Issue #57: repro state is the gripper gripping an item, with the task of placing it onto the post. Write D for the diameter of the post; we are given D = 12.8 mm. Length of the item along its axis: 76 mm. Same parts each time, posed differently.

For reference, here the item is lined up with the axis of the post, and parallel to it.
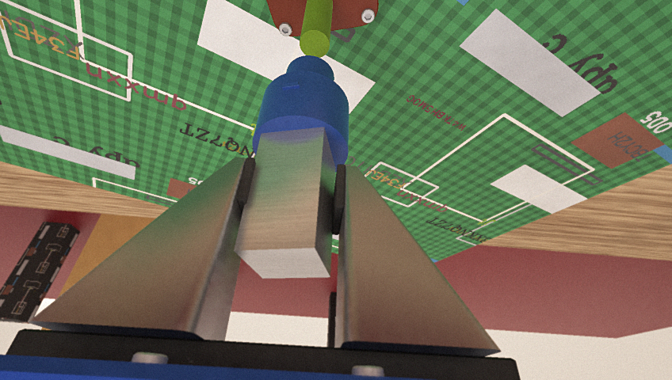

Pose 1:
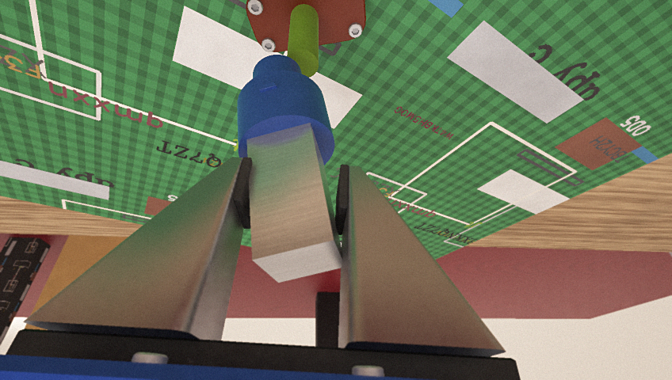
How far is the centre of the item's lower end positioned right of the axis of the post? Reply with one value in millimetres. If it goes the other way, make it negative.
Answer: -9.3

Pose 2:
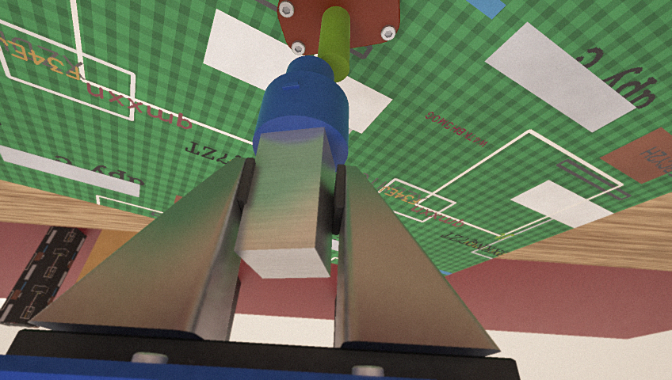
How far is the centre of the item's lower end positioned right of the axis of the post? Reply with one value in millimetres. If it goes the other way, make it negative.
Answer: -8.3
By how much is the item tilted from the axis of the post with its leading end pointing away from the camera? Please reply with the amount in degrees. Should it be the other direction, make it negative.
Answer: 0
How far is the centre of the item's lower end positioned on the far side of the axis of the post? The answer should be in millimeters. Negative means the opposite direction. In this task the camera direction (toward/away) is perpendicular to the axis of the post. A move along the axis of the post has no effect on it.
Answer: 2.7

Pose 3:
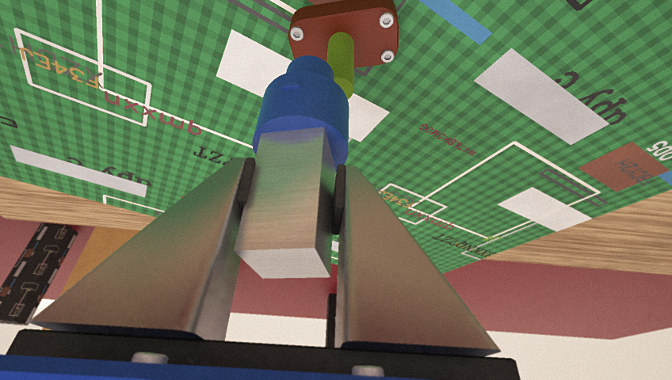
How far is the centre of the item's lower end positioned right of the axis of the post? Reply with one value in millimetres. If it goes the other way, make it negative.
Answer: -12.1
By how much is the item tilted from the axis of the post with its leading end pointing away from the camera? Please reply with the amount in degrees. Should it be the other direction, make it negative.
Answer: 0
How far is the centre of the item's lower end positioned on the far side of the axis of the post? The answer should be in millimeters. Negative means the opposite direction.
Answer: -12.3

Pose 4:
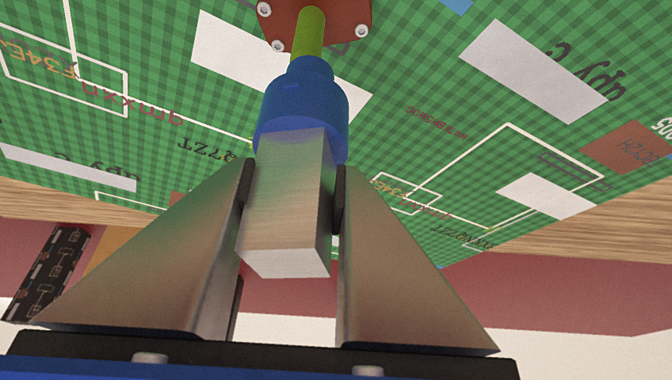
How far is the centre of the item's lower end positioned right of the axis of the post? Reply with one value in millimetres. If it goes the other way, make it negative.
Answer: 2.7
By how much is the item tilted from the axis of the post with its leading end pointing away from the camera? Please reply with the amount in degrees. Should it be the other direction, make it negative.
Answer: 0
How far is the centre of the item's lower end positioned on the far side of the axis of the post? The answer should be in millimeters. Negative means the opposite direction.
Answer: -3.1

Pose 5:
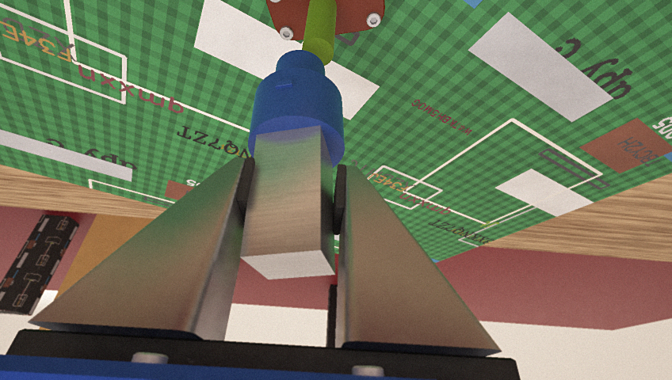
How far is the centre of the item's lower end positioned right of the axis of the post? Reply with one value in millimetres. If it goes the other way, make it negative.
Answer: -5.6
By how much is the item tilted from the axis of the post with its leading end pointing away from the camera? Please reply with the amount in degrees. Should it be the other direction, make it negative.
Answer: -1

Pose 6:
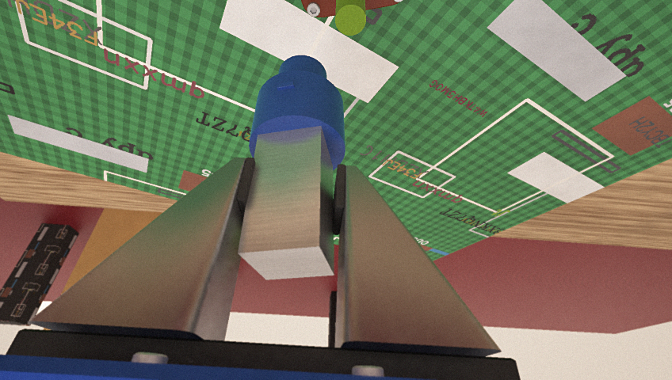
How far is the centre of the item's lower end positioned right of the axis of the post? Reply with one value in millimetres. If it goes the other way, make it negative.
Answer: -17.5
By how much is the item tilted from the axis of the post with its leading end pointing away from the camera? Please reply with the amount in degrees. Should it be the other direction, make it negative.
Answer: 0
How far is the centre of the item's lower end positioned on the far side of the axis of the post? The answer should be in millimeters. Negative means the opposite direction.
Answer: 8.5

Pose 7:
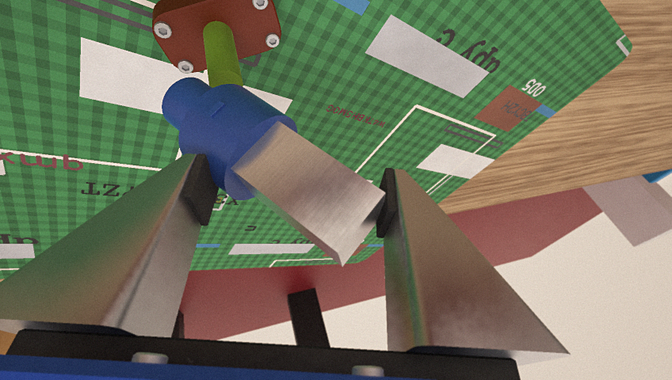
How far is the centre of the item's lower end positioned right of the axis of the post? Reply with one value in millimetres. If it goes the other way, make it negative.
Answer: -14.4
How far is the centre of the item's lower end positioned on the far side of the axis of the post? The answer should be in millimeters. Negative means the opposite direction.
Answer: -2.9
